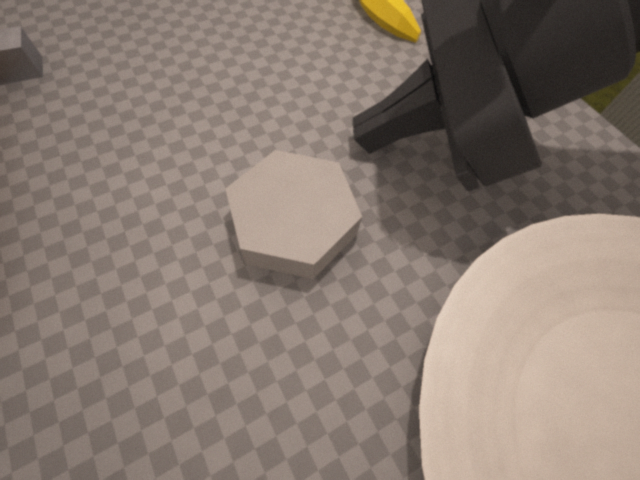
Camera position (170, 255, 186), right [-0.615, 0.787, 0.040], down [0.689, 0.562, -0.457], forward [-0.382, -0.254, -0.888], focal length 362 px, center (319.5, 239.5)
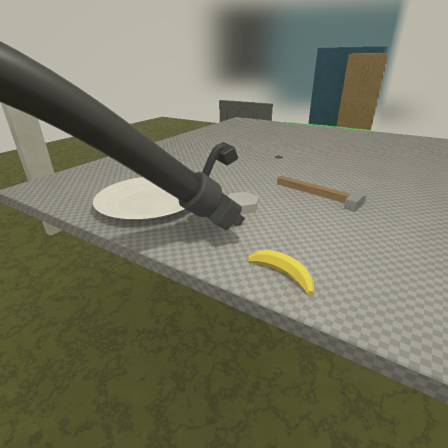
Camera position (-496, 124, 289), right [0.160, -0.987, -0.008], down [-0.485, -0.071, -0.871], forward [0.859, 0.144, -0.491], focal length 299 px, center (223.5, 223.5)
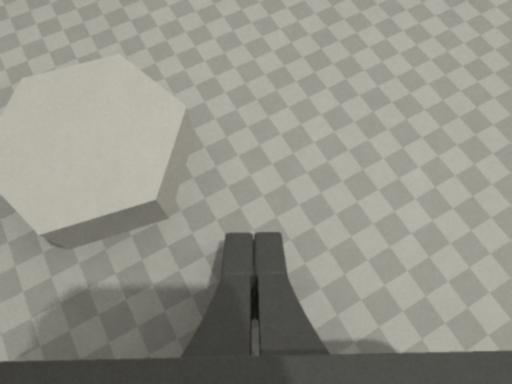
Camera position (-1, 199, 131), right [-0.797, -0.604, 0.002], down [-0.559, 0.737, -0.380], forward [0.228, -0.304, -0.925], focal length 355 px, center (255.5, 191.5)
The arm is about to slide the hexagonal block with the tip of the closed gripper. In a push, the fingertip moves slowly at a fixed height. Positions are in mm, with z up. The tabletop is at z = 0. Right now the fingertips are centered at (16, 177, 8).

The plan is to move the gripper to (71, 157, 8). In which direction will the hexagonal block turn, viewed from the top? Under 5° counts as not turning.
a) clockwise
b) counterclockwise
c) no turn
b

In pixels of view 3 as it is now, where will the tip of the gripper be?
(175, 133)

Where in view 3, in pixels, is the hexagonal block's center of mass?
(95, 148)
